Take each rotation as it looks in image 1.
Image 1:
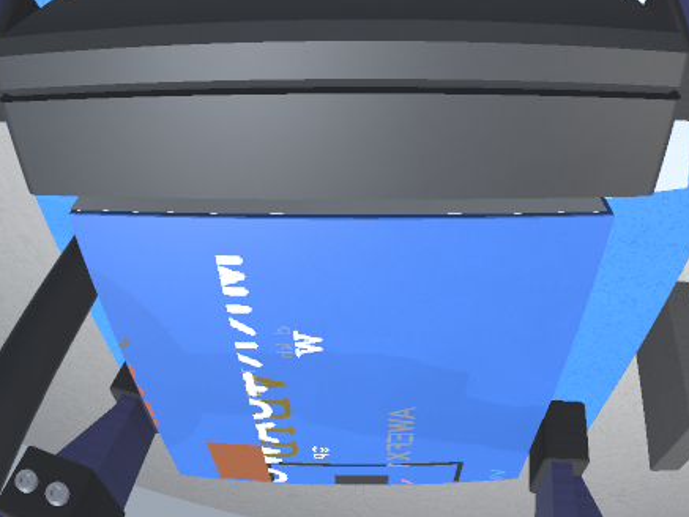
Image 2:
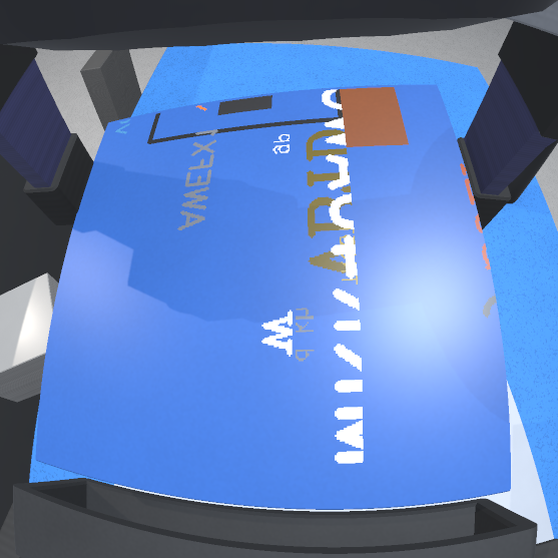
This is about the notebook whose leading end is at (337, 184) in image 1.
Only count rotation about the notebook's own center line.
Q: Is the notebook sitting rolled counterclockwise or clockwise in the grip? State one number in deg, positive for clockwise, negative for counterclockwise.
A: -10
